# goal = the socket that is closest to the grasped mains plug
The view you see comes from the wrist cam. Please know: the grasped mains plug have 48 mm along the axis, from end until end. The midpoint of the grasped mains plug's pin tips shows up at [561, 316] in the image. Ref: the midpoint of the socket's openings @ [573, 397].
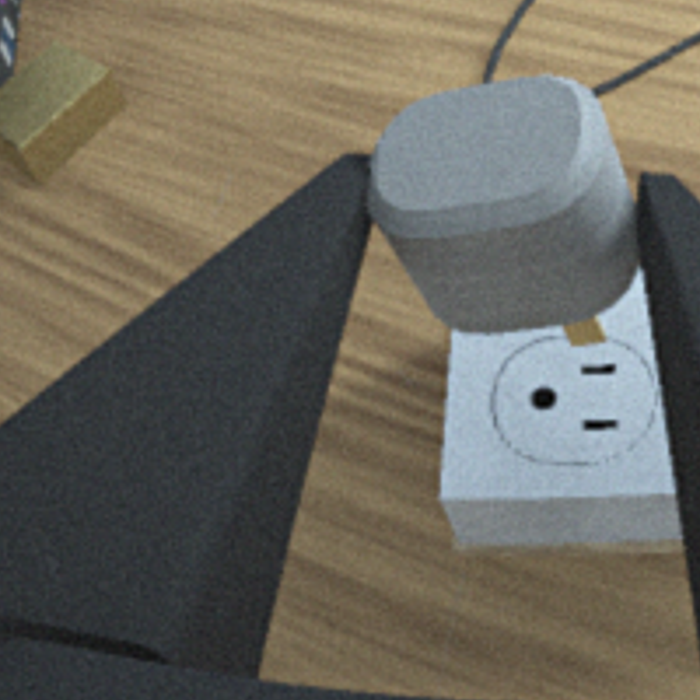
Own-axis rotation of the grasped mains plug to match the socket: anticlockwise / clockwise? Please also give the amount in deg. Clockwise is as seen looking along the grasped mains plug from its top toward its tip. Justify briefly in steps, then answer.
Across its tip, its midline runs from [517, 322] to [606, 310]
Matched to the socket, that would run from [517, 322] to [606, 310]
So it's rolled about 0°
Answer: 0 degrees

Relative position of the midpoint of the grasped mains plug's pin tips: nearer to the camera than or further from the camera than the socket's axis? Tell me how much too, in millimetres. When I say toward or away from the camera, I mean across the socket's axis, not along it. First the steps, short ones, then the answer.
Tip at [561, 316], socket at [573, 397]
Gap along the axis ≈ 25.7 mm
Pushed straight in, it lands at [571, 387]
Its miss has a component of 10.9 px further from the camera
Scale that way ≈ 4.33 px/mm
Offset = 10.9 / 4.33 = 2.5 mm
Answer: Further, 2.5 mm

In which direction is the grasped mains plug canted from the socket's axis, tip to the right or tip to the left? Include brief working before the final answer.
Tip at [561, 316]
30 mm back along its center line: [512, 215]
If it were straight, that would be at [547, 211]
The difference has a component of 35.6 px to the left
At about 6.32 px/mm, that's 35.6 / 6.32 = 5.6 mm
Its top leans asin(5.6 / 30) = 11° that way, so its tip points to the right
Answer: Right
